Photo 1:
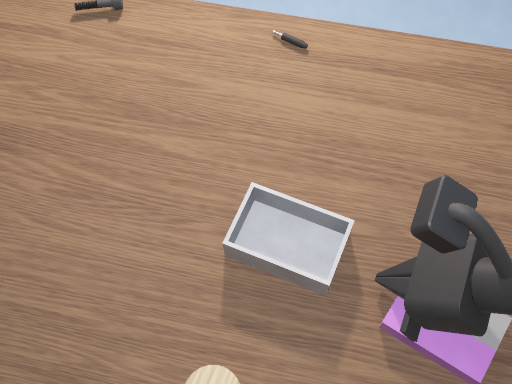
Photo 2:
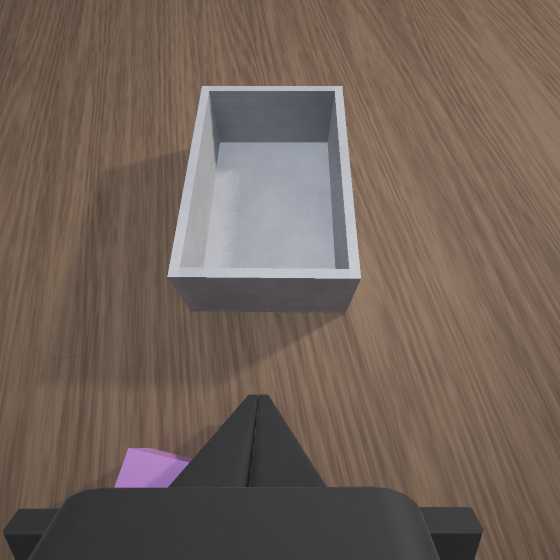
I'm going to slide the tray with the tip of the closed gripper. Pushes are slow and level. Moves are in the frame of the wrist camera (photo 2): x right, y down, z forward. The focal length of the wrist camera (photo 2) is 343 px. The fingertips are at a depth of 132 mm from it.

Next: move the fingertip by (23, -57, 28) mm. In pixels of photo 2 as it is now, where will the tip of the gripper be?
(311, 256)

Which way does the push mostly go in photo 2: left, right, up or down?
up

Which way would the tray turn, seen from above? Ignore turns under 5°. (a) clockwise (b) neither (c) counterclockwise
c
